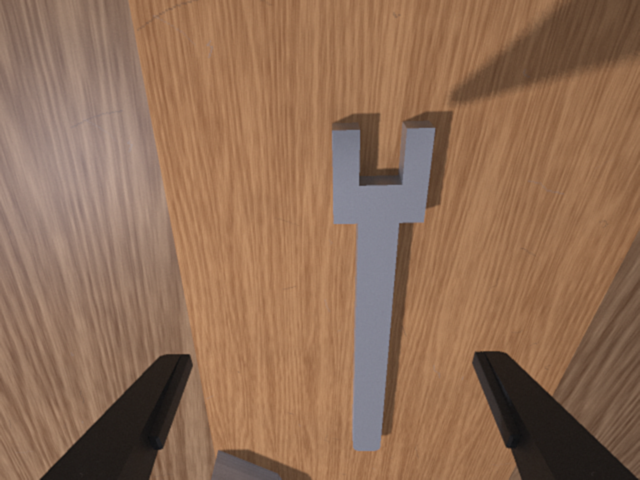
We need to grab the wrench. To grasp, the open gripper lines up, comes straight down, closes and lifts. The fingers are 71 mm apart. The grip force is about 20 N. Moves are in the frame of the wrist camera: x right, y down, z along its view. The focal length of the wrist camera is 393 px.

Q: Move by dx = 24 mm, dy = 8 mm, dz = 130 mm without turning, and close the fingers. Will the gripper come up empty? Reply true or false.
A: false
